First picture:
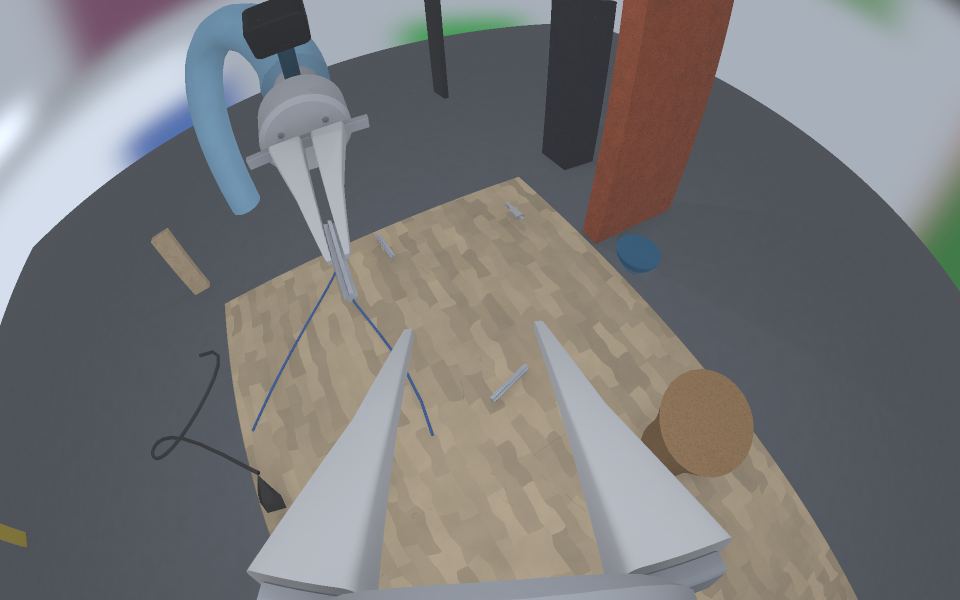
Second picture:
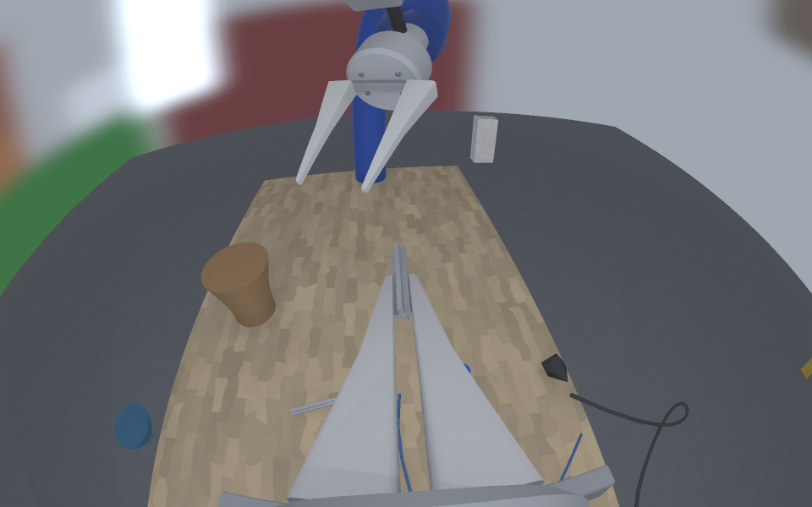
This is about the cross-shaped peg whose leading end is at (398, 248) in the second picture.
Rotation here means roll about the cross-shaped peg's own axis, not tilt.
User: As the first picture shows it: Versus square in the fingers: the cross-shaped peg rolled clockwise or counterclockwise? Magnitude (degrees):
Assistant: clockwise, 19 degrees

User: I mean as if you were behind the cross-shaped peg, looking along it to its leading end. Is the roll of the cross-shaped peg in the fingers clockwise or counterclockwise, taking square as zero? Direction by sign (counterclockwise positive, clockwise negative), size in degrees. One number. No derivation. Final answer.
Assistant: 19

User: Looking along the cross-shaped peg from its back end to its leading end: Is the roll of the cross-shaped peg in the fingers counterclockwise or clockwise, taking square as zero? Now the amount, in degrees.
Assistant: counterclockwise, 19 degrees
